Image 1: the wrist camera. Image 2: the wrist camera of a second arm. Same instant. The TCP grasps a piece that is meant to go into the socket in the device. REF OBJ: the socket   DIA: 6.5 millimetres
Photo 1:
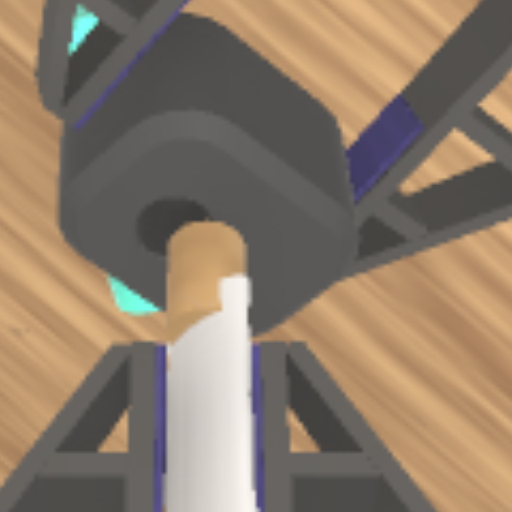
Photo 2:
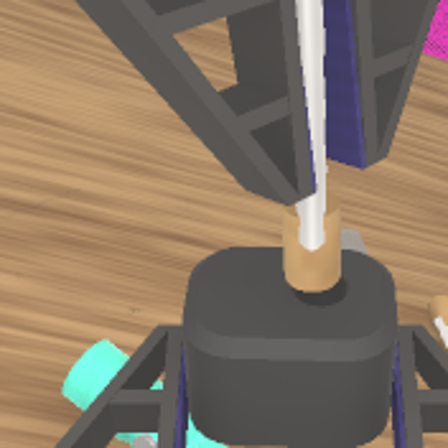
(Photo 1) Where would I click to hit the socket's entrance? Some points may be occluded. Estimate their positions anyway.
[174, 228]

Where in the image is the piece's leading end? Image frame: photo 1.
[206, 246]

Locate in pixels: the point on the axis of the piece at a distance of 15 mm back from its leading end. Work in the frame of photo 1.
[208, 391]

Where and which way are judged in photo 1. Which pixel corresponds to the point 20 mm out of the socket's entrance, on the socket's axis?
[180, 403]

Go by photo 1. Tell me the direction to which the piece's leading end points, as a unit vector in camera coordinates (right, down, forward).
[0.00, -0.67, 0.74]

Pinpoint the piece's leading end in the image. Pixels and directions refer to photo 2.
[312, 275]

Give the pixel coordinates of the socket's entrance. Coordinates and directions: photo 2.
[320, 286]

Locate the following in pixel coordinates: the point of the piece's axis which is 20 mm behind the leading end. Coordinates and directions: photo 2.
[308, 114]

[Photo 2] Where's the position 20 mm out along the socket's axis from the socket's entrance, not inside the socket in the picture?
[325, 140]

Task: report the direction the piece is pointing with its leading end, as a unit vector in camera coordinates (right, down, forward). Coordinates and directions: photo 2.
[0.03, 0.85, 0.52]

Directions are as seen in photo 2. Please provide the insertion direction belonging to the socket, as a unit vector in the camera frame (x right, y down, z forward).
[-0.01, 0.81, 0.59]

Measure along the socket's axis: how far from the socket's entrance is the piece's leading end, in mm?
4 mm

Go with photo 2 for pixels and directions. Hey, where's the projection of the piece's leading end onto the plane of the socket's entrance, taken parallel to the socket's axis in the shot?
[312, 301]

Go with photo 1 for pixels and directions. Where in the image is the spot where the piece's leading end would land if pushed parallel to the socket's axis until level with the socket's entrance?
[204, 216]

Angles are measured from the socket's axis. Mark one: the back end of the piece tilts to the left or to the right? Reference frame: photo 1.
left

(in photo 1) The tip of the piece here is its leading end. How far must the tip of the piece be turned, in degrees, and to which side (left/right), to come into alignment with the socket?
1.7 degrees, left

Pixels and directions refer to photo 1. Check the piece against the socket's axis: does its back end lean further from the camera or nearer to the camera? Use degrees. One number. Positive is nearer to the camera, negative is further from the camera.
-5.2

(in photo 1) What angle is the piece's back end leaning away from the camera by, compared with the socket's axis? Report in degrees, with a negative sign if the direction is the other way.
5.2

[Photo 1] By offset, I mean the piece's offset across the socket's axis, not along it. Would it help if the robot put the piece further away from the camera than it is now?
Yes

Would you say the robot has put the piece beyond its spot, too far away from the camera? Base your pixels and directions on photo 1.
No
